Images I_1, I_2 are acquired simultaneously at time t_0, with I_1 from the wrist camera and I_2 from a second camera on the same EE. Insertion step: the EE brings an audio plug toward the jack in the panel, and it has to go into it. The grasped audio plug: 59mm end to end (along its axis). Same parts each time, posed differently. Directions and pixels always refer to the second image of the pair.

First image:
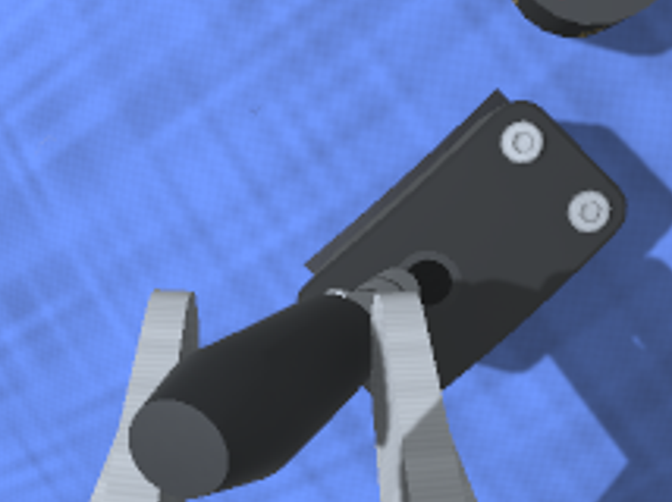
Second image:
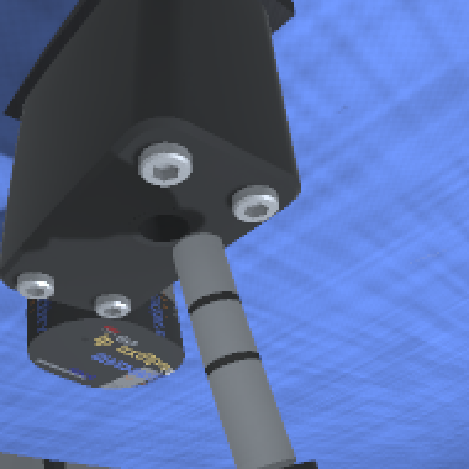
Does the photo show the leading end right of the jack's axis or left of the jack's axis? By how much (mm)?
Right, 3.8 mm
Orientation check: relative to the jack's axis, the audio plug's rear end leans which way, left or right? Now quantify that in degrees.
Right, 10°
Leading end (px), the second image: (195, 241)
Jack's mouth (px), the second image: (164, 228)

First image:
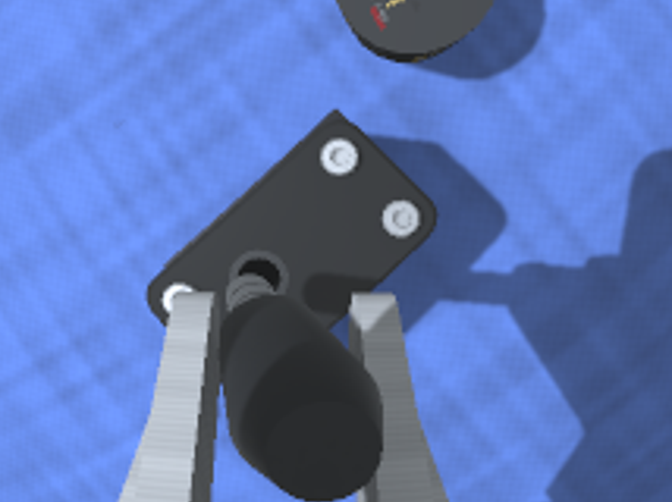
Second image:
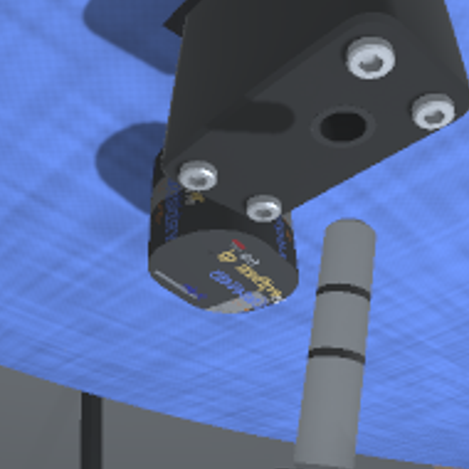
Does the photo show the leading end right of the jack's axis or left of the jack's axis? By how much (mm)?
0.0 mm
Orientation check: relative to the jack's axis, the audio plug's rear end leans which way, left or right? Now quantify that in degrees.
Left, 10°
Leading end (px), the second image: (351, 227)
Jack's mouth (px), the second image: (343, 127)

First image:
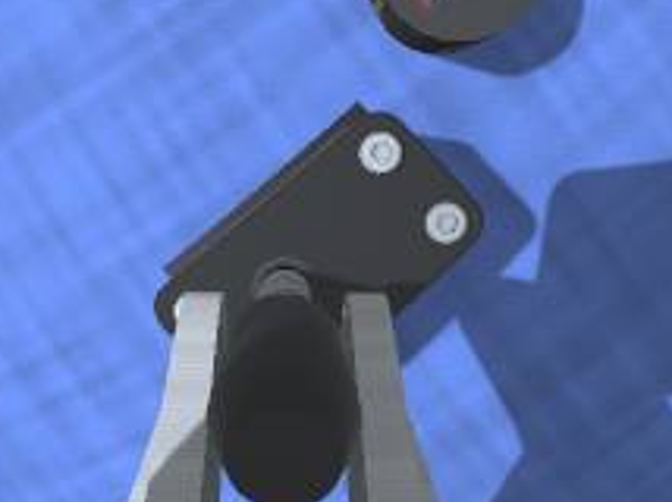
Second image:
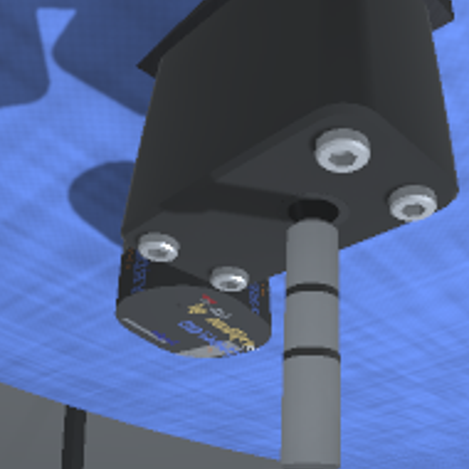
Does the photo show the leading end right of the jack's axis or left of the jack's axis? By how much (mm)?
0.0 mm
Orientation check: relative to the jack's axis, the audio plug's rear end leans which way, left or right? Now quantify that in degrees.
0°
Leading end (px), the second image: (312, 227)
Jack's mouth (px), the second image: (313, 212)
